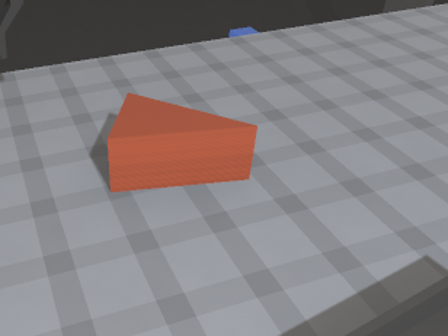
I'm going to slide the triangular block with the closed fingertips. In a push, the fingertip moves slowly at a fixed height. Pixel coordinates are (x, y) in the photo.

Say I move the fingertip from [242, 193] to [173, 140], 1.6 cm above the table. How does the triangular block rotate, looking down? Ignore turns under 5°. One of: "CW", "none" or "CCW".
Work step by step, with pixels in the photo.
In the photo, it goes mostly left.
The center of mass is at [162, 145]. Projected to the push's height, it's at [162, 150].
The push's line passes above the center of mass.
Pushing left, above the center of mass, turns it counterclockwise.
Answer: CCW
